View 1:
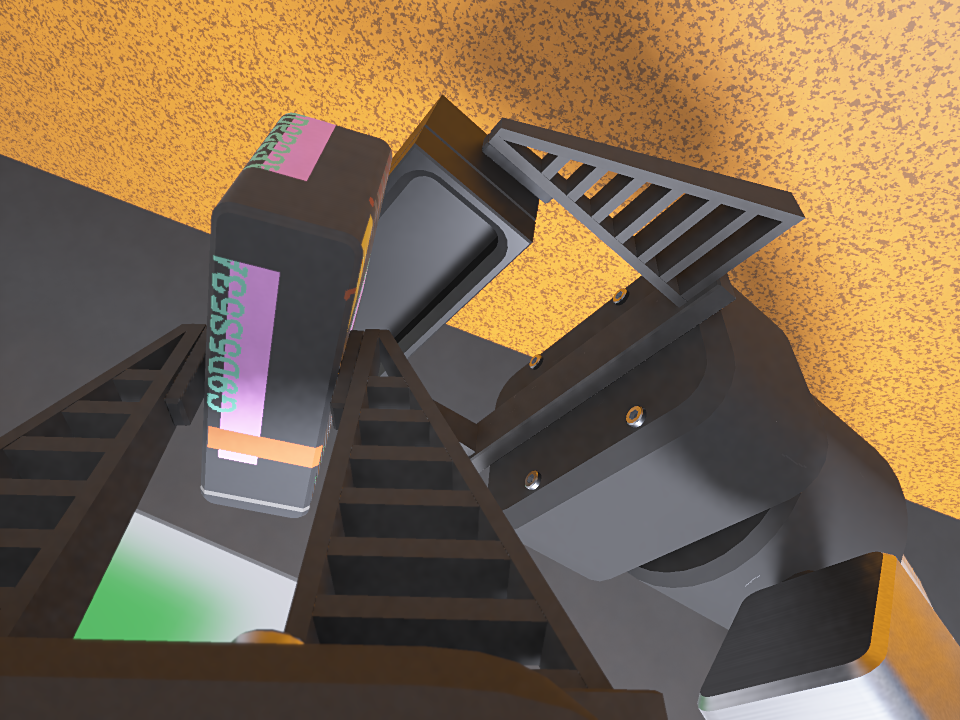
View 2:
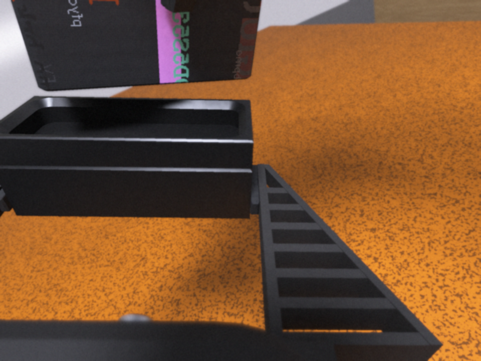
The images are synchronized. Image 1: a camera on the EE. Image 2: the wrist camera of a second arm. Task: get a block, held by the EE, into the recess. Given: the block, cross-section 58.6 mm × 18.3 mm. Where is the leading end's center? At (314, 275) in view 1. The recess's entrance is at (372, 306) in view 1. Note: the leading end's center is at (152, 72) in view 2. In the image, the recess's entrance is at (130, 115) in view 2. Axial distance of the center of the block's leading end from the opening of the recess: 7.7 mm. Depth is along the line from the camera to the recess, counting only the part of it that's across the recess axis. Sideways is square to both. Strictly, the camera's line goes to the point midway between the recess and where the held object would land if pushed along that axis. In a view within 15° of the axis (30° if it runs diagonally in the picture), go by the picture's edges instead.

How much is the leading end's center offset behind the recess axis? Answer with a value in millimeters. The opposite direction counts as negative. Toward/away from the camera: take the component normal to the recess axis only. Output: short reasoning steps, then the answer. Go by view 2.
View 2: leading end at (152, 72), recess at (130, 115)
View 1: leading end at (314, 275), recess at (372, 306)
Let g be the gap along the axis, d the offset away from view 2's camera, and s the offset to the right in view 2
s ≈ 7.9 mm
In view 2 it looks 11.5 mm out along the axis: 0.92 g + 0.39 d - 0.02 s = 11.5
In view 1 it looks -11.9 mm across the axis (right is positive): -1.0 d - 0.05 s = -11.9
Solving: g = 7.8 mm, d = 11.5 mm
=> 11.5

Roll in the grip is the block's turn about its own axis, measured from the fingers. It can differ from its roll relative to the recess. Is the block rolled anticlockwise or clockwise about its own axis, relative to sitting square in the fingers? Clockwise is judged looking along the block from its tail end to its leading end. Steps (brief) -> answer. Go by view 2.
Across its leading end, its midline runs from (43, 77) to (239, 68)
Square in the fingers, that would run from (47, 90) to (228, 59)
So it's rolled about 15° clockwise
=> clockwise

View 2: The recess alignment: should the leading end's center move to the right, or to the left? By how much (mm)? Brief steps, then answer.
Leading end at (152, 72), recess at (130, 115)
Gap along the axis ≈ 7.7 mm
Pushed straight in, it lands at (155, 97)
Its miss has a component of 27.6 px to the right
Scale that way ≈ 3.51 px/mm
Offset = 27.6 / 3.51 = 7.9 mm
=> left, 7.9 mm

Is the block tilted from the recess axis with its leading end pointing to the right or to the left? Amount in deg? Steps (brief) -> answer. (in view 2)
Leading end at (152, 72)
10 mm back along its center line: (149, 37)
If it were straight, that would be at (147, 36)
The difference has a component of 2.4 px to the right
At about 3.7 px/mm, that's 2.4 / 3.7 = 0.6 mm
Its tail end leans asin(0.6 / 10) = 3° that way, so its leading end points to the left
=> left, 3 deg

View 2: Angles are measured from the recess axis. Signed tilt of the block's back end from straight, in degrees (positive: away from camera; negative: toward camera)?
-7°

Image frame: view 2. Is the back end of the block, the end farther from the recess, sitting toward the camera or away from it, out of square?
Toward the camera

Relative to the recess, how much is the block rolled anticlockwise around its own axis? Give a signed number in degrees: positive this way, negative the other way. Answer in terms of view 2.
23

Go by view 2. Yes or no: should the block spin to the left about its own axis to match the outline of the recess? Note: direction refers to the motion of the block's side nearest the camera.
yes

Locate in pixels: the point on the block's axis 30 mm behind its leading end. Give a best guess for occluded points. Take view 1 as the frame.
(272, 382)

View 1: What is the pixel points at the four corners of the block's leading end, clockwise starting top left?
(286, 113), (389, 144), (335, 393), (257, 375)

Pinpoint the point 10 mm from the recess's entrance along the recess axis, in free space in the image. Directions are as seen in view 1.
(358, 336)

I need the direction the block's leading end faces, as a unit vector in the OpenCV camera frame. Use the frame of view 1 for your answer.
[0.01, -0.64, 0.77]

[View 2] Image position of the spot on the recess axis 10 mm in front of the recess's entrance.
(123, 79)

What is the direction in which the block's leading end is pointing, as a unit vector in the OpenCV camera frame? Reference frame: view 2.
[-0.12, 0.75, 0.65]

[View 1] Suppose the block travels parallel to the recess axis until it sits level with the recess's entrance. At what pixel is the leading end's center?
(328, 254)

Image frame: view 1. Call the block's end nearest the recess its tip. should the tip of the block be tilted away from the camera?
no

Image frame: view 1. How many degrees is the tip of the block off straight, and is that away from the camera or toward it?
5°, away from the camera
